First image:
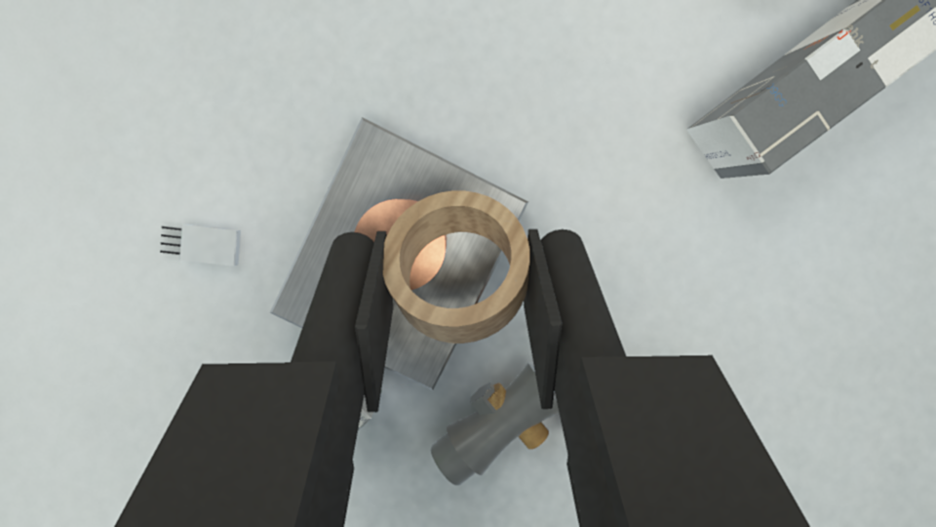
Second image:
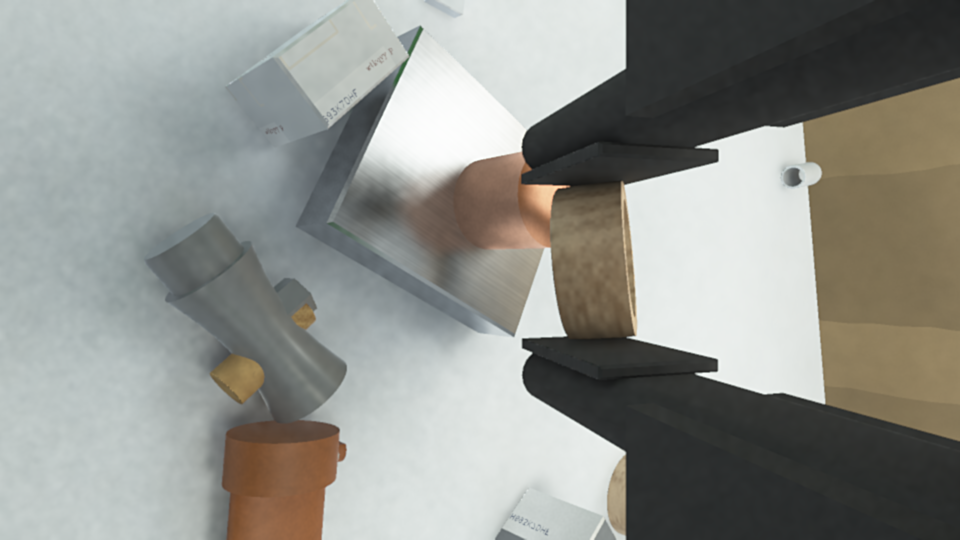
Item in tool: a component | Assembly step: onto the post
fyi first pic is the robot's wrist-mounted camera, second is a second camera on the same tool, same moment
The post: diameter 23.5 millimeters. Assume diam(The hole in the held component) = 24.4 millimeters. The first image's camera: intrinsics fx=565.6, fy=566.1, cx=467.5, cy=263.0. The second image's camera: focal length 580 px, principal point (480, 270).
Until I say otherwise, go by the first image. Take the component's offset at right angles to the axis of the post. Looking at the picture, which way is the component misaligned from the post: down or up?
Down

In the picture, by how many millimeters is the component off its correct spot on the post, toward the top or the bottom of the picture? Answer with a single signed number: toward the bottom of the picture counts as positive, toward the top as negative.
+7.0 mm

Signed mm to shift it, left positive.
15.5 mm

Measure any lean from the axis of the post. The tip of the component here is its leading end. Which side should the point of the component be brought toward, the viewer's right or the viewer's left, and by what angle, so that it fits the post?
The viewer's left, 5°

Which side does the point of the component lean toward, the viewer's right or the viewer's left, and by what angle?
The viewer's right, 5°

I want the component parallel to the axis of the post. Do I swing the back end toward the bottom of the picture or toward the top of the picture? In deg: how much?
Down, 30 deg

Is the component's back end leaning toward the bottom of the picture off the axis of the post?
No
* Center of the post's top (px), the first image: (398, 246)
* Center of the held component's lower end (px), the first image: (460, 278)
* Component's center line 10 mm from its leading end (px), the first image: (456, 261)
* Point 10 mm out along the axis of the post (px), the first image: (394, 249)
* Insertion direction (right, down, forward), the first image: [-0.02, -0.11, 0.99]
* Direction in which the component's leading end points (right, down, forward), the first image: [0.07, 0.40, 0.91]
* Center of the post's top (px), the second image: (552, 197)
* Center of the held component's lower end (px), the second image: (565, 263)
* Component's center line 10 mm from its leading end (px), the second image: (612, 259)
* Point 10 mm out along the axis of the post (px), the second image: (587, 193)
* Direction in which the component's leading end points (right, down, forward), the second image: [-0.95, 0.08, 0.30]
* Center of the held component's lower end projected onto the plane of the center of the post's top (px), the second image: (531, 263)
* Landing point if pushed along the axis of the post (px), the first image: (460, 273)

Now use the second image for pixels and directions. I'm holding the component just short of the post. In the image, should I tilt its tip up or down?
Up

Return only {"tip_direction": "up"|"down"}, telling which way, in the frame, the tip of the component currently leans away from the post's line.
{"tip_direction": "down"}
